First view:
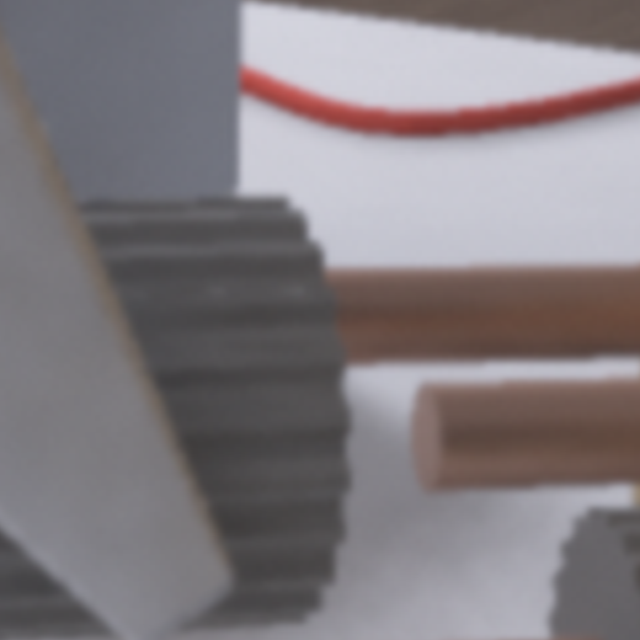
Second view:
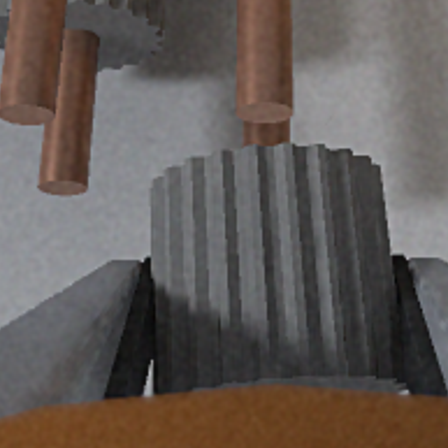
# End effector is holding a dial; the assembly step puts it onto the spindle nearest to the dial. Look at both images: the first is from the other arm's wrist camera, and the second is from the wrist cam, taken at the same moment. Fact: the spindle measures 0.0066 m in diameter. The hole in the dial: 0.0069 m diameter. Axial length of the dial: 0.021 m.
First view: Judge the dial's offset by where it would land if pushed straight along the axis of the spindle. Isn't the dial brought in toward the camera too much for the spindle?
Yes
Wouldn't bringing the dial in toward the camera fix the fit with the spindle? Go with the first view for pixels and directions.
No
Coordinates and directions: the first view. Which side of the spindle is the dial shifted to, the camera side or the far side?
The camera side, 0.7 mm.
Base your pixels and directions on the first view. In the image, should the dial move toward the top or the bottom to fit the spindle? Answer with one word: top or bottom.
bottom
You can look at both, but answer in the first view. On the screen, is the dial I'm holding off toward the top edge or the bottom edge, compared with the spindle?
top
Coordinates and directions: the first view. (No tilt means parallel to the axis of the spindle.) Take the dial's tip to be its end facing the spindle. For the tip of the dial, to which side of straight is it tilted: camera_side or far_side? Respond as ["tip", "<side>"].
["tip", "far_side"]
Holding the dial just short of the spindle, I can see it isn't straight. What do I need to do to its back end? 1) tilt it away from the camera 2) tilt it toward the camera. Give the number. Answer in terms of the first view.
1
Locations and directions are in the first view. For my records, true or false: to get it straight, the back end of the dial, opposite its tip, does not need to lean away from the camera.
False
